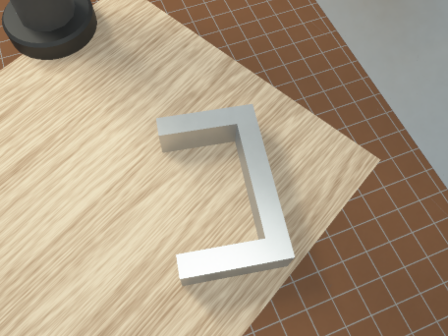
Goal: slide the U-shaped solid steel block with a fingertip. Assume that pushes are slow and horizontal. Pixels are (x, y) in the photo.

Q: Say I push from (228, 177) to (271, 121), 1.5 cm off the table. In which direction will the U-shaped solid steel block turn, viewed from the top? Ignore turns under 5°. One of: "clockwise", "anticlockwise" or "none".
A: clockwise
